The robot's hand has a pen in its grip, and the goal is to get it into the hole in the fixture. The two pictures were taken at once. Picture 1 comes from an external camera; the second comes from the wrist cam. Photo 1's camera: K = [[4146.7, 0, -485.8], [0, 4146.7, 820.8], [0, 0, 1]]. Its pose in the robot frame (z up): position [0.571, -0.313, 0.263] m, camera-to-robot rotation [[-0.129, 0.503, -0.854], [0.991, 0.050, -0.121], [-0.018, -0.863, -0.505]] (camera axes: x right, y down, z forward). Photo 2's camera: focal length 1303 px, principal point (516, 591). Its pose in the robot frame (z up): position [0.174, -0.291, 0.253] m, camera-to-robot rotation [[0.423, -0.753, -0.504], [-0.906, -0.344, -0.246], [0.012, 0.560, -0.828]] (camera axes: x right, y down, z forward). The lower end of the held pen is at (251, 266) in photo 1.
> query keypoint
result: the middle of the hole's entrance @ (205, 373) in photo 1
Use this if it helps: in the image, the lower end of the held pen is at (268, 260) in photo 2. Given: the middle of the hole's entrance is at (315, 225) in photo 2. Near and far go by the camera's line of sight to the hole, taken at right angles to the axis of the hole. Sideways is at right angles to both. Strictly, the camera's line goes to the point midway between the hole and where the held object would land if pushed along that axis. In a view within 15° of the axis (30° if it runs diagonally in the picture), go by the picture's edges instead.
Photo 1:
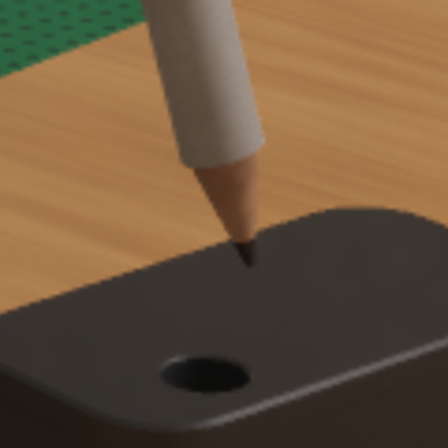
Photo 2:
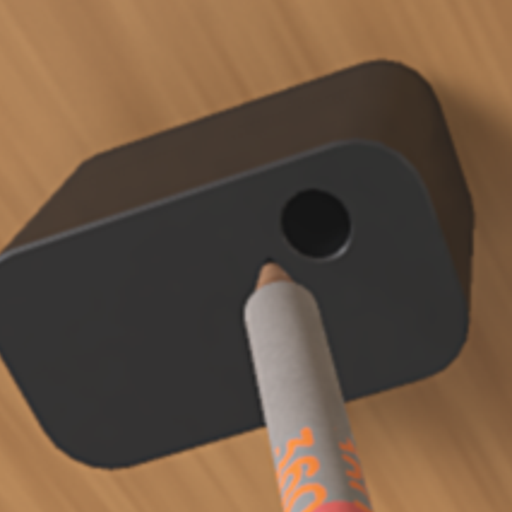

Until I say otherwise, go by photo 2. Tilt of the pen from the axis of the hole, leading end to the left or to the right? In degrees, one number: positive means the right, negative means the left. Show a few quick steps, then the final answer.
Leading end at (268, 260)
50 mm back along its center line: (318, 469)
If it were straight, that would be at (205, 413)
The difference has a component of 126.1 px to the right
At about 8.69 px/mm, that's 126.1 / 8.69 = 14.5 mm
Its back end leans asin(14.5 / 50) = 17° that way, so its leading end points to the left
Answer: -17
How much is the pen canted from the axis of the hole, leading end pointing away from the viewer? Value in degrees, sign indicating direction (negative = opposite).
-3
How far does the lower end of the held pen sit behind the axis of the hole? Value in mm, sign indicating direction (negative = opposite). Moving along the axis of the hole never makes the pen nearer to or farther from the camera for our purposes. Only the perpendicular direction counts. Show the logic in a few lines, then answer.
Photo 2: leading end at (268, 260), hole at (315, 225)
Photo 1: leading end at (251, 266), hole at (205, 373)
Let g be the gap along the axis, d the offset away from photo 2's camera, and s the offset to the right in photo 2
s ≈ -4.6 mm
In photo 2 it looks 7.2 mm out along the axis: 0.34 g + 0.94 d + 0.03 s = 7.2
In photo 1 it looks 13.2 mm out along the axis: 0.91 g + 0.41 d - 0.02 s = 13.2
Solving: g = 13.0 mm, d = 3.1 mm
Answer: +3.1
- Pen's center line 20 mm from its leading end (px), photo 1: (212, 111)
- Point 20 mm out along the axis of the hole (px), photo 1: (216, 219)
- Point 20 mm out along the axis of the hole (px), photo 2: (299, 272)
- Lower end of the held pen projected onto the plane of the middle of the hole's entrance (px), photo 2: (280, 230)
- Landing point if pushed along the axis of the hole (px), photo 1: (243, 364)
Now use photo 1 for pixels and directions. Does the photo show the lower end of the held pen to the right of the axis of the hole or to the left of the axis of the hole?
Right
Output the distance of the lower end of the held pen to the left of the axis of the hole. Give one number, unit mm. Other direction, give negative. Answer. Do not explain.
-4.5
